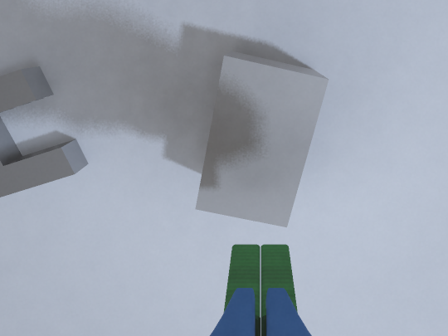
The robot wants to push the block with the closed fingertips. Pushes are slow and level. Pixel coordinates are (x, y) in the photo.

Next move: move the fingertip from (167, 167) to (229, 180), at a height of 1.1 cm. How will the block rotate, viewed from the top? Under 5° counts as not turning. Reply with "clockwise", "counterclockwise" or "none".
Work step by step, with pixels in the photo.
In the photo, it goes mostly right.
The center of mass is at (258, 135).
The push's line passes below the center of mass.
Pushing right, below the center of mass, turns it counterclockwise.
Answer: counterclockwise
